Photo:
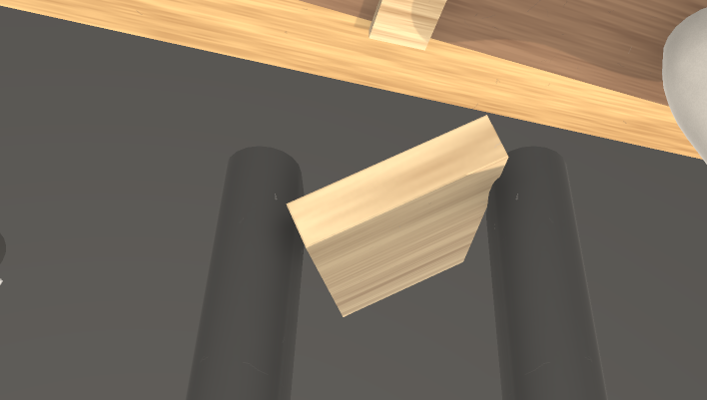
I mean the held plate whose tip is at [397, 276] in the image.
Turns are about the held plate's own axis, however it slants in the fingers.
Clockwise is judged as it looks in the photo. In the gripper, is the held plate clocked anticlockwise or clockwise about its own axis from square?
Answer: Anticlockwise
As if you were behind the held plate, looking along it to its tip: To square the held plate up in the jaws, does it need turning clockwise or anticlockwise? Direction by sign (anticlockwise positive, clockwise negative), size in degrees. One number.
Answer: -24.9
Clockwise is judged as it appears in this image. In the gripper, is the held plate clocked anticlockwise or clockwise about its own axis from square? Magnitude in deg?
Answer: Anticlockwise, 24.9°
